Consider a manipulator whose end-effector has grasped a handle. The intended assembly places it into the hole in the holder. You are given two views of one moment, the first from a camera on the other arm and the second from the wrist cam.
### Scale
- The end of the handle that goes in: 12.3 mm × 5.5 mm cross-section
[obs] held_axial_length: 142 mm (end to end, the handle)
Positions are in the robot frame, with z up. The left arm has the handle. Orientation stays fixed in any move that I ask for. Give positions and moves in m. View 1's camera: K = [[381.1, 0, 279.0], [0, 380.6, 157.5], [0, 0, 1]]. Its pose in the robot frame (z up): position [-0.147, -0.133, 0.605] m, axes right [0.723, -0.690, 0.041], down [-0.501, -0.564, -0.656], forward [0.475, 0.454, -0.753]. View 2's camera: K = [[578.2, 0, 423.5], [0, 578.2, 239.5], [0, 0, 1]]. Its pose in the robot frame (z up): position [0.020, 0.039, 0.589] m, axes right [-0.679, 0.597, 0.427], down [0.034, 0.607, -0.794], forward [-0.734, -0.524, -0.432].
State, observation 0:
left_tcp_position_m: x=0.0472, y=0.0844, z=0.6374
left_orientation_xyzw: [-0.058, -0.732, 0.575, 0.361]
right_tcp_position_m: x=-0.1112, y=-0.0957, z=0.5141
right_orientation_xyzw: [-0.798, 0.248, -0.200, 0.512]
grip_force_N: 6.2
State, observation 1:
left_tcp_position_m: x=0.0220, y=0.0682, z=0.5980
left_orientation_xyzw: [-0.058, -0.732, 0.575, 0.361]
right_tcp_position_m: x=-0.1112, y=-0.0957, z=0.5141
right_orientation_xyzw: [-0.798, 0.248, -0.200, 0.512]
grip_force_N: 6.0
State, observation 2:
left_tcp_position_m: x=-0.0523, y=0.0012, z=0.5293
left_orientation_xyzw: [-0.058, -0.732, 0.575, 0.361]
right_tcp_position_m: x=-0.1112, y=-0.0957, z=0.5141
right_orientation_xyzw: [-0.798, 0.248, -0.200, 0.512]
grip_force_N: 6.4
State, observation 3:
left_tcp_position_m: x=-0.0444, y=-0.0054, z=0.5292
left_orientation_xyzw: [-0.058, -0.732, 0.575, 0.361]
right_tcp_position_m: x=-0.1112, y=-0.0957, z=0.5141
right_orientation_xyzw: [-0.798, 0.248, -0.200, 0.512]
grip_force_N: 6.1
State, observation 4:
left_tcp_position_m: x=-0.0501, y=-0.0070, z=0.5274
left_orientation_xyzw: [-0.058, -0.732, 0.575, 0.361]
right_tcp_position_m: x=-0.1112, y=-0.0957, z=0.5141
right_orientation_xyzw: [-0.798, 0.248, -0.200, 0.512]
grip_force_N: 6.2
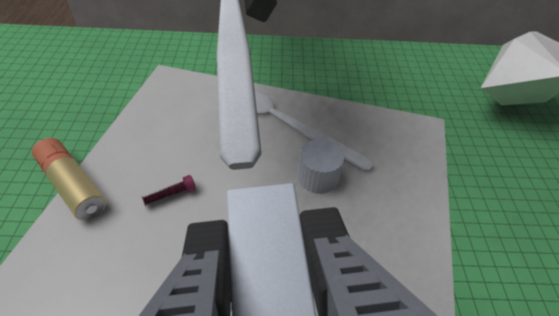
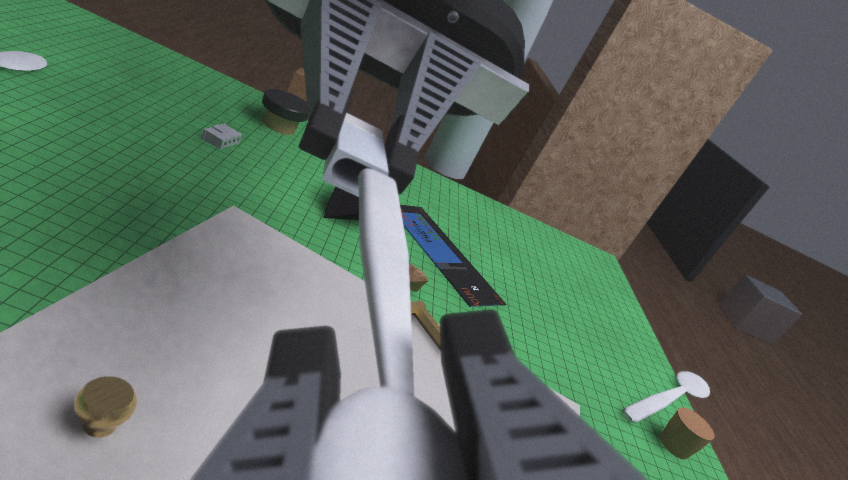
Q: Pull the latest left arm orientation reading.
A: [-0.058, -0.732, 0.575, 0.361]
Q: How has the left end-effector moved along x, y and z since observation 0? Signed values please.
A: x=-0.0973, y=-0.0914, z=-0.1100
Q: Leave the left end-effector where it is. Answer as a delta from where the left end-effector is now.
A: x=0.0000, y=0.0000, z=0.0000
